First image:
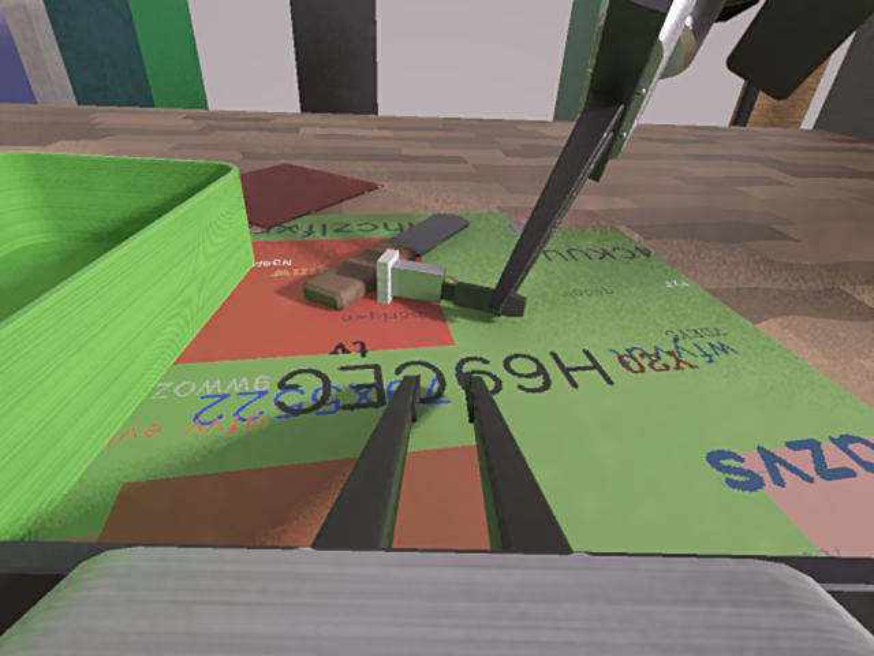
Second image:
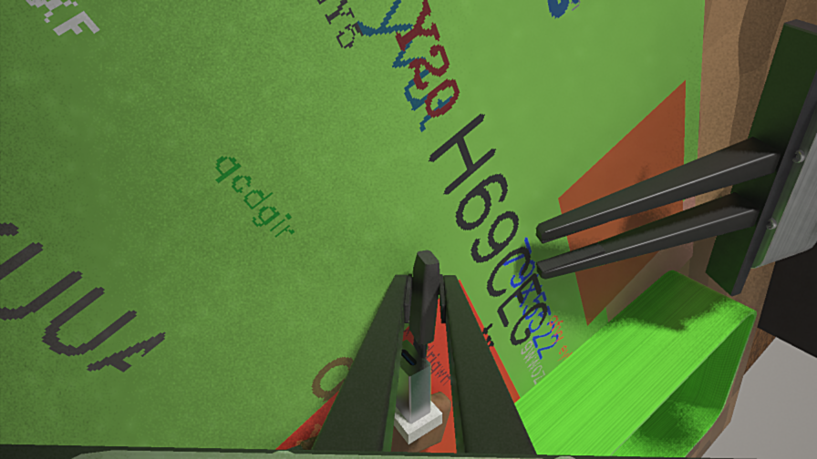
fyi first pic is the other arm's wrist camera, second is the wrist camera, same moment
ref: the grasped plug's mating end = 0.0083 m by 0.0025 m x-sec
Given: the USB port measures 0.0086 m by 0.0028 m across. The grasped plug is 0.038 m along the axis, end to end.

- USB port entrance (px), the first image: (443, 285)
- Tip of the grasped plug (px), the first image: (441, 290)
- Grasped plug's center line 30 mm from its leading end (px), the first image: (506, 303)
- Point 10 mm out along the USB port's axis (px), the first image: (464, 288)
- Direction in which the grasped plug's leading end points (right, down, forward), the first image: [-0.94, -0.22, 0.26]
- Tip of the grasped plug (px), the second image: (419, 350)
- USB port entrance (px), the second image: (408, 357)
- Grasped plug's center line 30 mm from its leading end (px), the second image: (426, 278)
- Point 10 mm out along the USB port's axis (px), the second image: (407, 335)
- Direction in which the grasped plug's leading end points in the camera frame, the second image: [-0.06, 0.88, 0.46]
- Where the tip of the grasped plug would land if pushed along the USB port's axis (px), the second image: (419, 351)
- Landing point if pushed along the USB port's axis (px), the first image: (440, 289)
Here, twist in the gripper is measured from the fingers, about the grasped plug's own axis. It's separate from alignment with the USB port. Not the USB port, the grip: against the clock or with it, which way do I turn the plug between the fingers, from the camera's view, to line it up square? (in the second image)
with
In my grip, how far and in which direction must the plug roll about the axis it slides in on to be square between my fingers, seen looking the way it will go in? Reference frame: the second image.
24° clockwise
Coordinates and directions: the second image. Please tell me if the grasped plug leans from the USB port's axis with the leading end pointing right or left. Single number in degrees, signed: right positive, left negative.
-4
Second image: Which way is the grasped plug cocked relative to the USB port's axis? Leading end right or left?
Left
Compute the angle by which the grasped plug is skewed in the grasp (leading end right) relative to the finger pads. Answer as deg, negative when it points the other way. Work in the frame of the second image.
-4
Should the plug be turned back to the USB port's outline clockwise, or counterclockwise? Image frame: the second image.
counterclockwise
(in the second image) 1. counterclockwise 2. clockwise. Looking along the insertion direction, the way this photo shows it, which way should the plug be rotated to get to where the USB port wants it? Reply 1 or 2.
1
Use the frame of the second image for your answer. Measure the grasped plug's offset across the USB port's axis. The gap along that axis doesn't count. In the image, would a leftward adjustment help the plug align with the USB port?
Yes
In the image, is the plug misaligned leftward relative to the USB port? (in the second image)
No
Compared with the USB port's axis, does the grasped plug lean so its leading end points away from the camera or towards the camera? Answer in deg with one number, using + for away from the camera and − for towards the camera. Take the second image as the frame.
-3
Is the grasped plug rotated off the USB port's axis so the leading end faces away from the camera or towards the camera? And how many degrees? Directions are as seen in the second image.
Towards, 3°
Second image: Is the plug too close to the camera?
No.
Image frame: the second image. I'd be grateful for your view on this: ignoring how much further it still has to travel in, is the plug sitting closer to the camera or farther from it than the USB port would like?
farther
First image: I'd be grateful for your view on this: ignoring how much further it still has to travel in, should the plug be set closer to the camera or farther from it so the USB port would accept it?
farther
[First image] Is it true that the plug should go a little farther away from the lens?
Yes
